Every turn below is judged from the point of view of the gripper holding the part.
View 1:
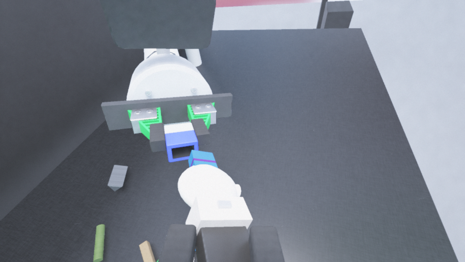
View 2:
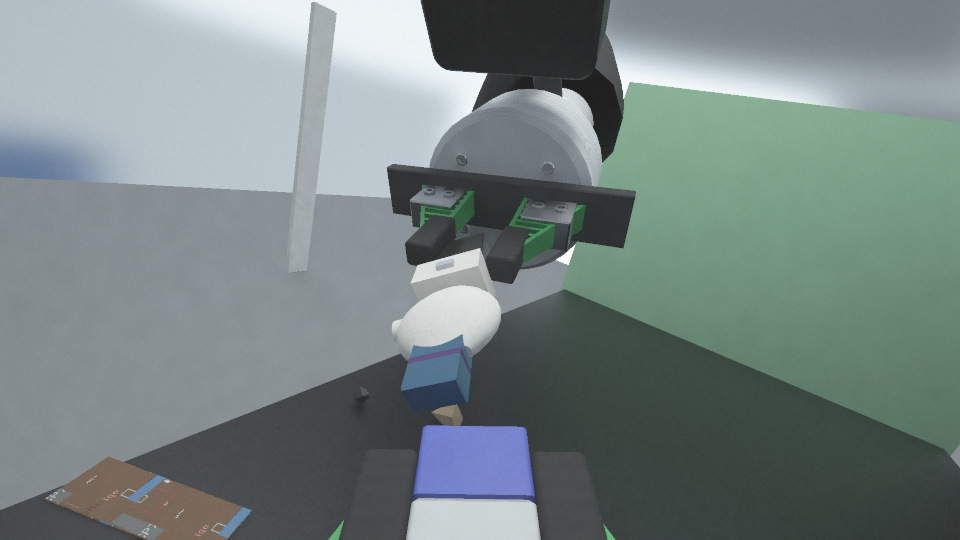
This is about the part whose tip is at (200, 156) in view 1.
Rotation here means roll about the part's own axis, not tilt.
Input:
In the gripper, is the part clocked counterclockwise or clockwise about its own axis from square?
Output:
clockwise
